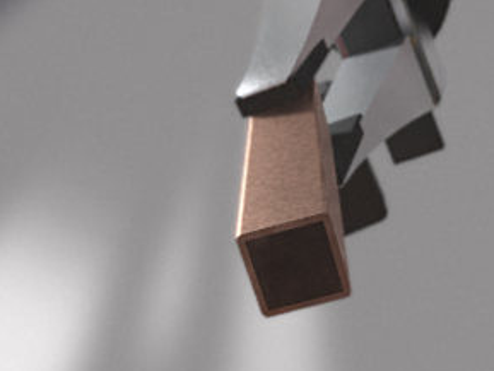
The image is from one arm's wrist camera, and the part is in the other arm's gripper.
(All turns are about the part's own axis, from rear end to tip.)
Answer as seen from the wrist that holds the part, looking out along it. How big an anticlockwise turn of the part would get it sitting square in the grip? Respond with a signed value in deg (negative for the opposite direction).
-8.8
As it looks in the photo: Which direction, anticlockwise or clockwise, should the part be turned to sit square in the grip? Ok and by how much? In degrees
anticlockwise, 8.8°
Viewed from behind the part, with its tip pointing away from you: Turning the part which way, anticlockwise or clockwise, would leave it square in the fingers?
clockwise
